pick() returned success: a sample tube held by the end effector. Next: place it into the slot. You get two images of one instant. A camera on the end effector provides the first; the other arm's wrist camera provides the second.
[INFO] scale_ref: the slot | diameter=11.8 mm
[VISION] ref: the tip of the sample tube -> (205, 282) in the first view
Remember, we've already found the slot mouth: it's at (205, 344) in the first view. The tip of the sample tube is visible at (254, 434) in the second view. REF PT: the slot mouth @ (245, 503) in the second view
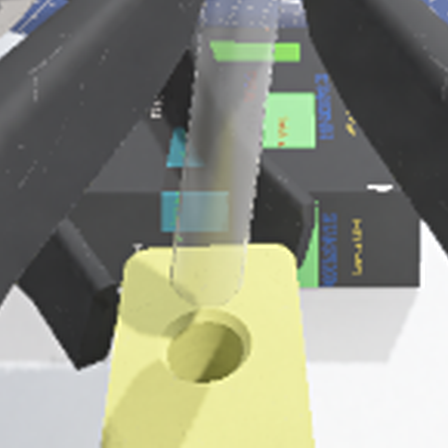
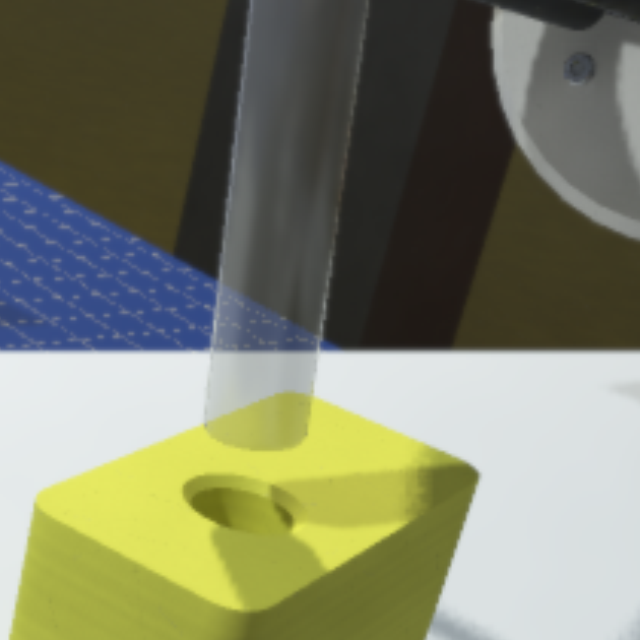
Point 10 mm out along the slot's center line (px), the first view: (204, 285)
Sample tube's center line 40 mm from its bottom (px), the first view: (237, 38)
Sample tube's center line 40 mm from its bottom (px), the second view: (303, 47)
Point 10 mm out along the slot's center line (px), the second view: (266, 421)
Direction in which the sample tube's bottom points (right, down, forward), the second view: [-0.07, 0.92, 0.38]
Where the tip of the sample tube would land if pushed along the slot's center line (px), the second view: (235, 507)
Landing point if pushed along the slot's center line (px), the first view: (206, 334)
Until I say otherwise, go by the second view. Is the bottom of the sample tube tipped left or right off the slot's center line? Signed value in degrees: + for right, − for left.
+7
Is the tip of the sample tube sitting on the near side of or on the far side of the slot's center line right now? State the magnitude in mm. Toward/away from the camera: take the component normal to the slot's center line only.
Near side, 1.6 mm
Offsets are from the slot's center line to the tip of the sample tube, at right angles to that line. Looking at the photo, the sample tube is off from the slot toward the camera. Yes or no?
Yes
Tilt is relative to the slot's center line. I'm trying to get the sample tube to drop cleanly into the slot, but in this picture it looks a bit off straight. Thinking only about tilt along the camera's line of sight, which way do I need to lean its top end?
Toward the camera
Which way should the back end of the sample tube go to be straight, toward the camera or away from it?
Toward the camera, by 3°.
